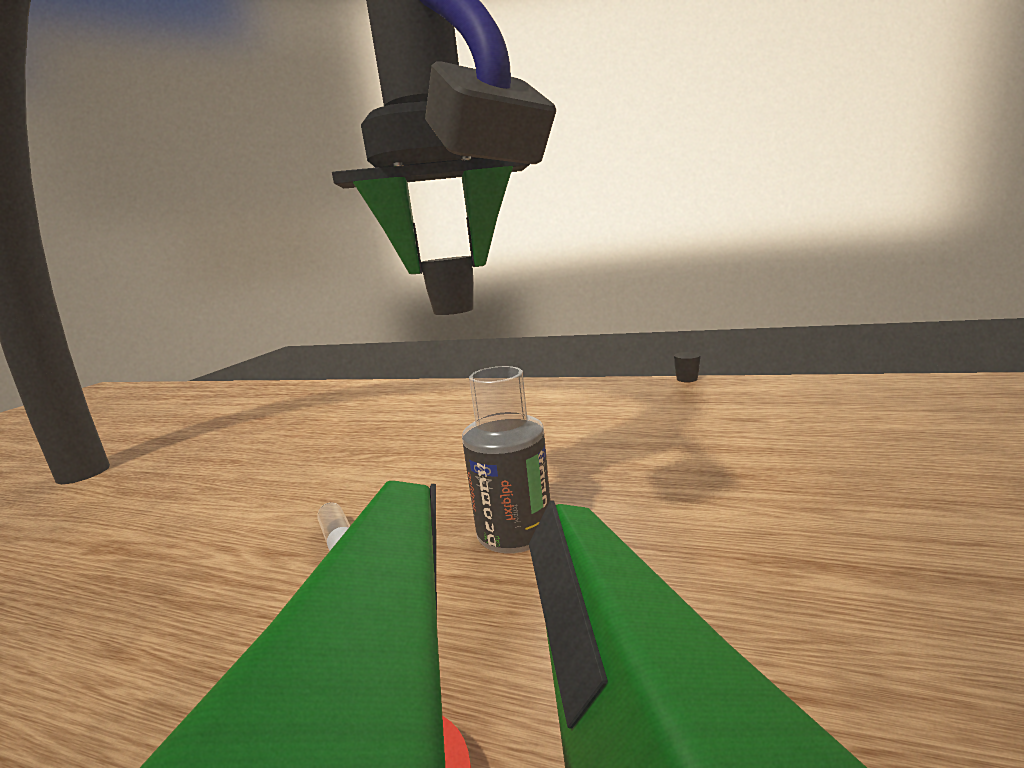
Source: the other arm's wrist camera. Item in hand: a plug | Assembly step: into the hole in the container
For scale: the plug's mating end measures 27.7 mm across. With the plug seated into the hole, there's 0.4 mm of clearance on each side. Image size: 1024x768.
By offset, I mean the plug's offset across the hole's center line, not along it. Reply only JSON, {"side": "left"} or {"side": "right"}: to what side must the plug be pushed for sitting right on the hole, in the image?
{"side": "right"}
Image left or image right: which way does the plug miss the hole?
Image left
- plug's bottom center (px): [453, 311]
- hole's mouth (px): [495, 373]
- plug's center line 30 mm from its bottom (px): [446, 258]
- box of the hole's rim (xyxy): [472, 366, 518, 381]
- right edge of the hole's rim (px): [518, 370]
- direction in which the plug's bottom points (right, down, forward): [0.11, 0.95, 0.30]
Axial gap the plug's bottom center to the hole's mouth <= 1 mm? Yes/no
no
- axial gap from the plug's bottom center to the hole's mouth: 40.0 mm
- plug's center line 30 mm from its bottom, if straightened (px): [446, 258]
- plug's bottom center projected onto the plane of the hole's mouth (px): [463, 375]
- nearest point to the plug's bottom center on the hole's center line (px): [487, 308]
